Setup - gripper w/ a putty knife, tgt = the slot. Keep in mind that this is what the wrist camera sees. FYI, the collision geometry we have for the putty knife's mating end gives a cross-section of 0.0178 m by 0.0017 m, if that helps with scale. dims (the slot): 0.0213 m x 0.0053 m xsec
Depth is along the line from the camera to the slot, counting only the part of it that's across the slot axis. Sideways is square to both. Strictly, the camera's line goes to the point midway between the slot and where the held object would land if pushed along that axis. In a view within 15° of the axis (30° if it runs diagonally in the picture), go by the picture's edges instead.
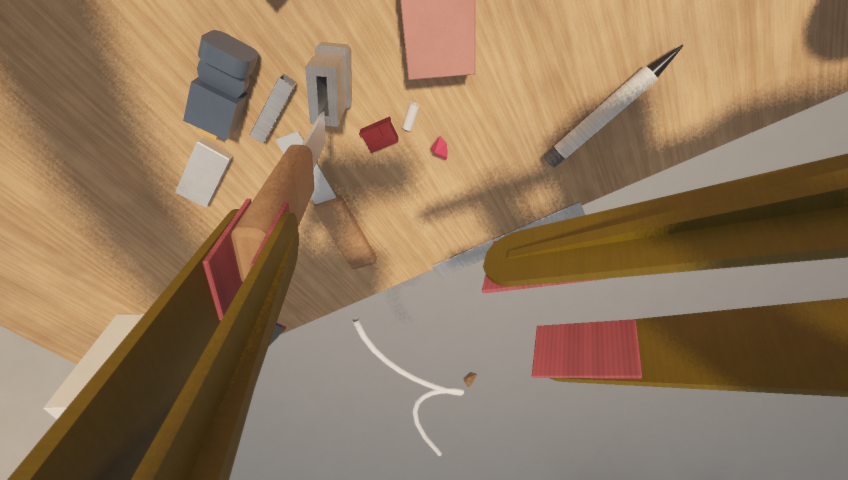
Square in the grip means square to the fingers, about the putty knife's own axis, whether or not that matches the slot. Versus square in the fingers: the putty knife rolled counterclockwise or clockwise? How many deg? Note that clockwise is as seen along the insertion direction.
0°

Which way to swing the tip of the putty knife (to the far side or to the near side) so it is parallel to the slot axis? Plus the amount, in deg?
4° to the near side

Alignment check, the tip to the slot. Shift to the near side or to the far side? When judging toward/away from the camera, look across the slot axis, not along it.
near side

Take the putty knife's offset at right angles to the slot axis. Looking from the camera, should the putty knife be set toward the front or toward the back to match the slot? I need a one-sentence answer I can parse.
It should be set toward the front.

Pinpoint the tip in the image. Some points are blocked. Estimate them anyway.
[324, 126]

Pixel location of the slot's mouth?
[322, 97]

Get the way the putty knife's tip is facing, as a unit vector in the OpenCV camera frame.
[-0.03, -0.57, 0.82]

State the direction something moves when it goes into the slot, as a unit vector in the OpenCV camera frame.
[-0.01, -0.62, 0.78]

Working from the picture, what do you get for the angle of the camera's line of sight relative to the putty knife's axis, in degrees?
22

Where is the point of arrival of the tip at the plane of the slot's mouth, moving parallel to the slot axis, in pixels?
[324, 126]
